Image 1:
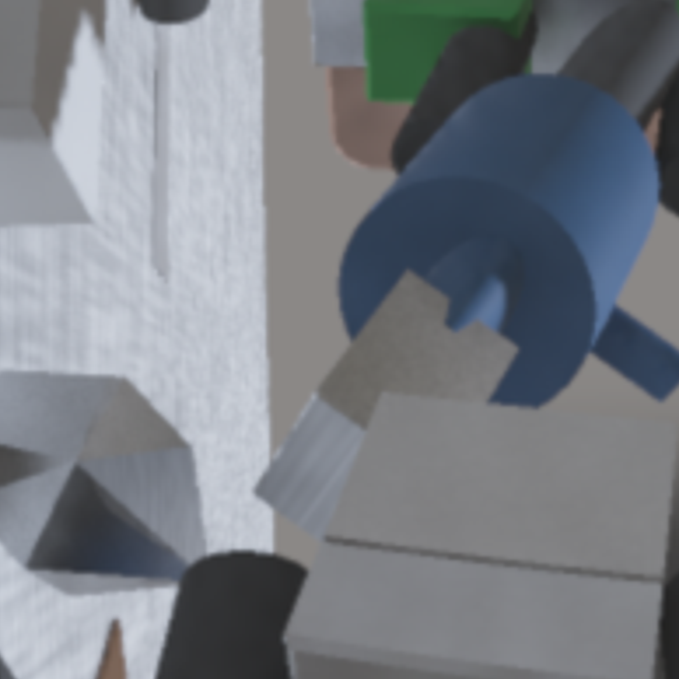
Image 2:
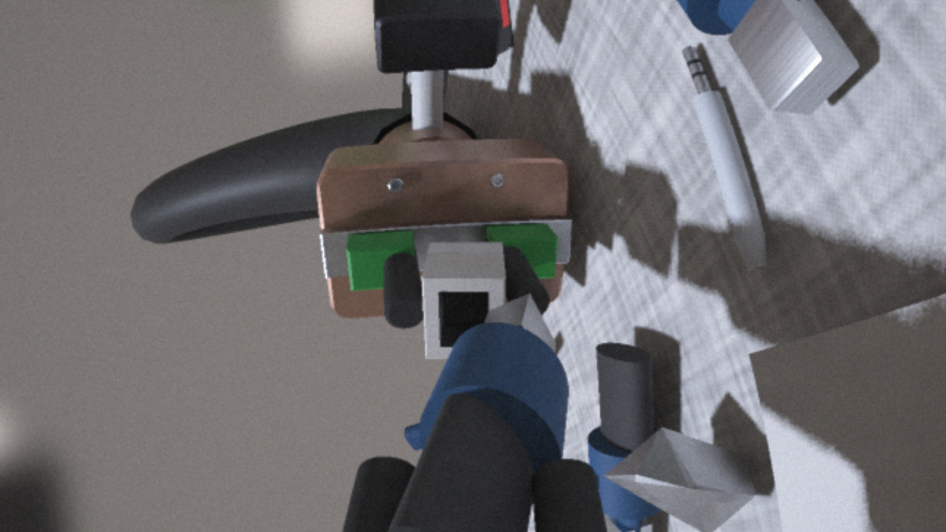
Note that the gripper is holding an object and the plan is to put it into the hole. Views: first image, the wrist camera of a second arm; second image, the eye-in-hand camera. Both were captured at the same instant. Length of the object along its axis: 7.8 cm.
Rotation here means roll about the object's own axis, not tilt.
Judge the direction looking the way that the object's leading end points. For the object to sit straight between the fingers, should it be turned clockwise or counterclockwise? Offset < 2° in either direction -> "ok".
clockwise
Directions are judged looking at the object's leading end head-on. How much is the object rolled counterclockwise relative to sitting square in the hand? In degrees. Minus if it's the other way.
-30
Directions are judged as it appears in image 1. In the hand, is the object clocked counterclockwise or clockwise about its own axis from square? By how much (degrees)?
clockwise, 30°
